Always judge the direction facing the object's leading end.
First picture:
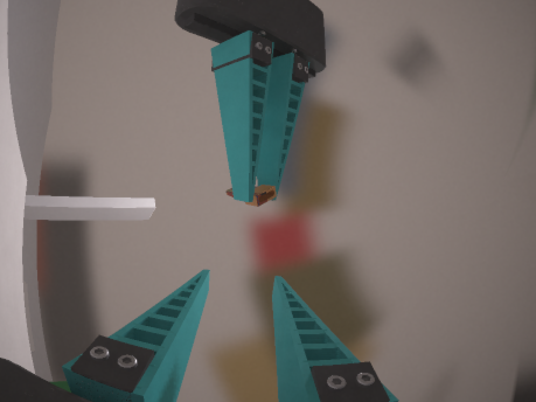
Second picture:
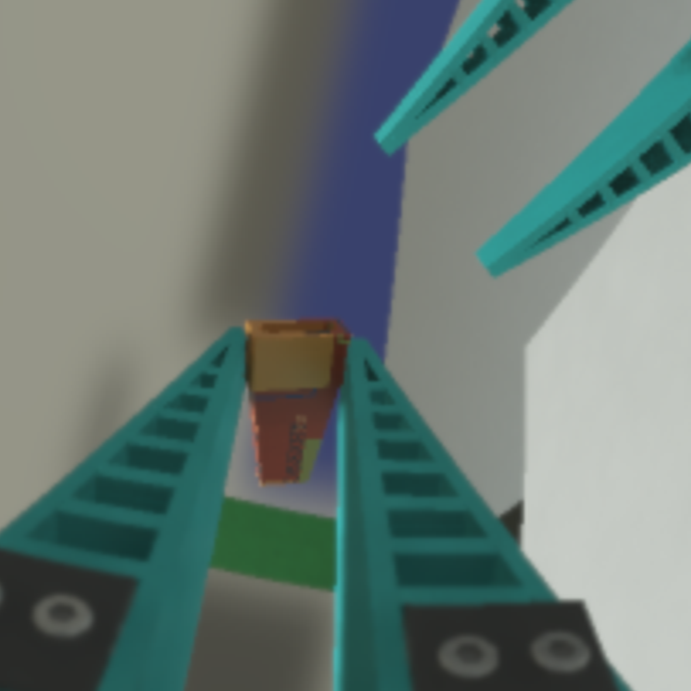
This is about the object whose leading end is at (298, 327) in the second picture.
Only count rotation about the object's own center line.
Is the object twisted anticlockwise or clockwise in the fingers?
Anticlockwise
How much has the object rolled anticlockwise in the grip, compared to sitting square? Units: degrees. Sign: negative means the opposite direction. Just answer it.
18
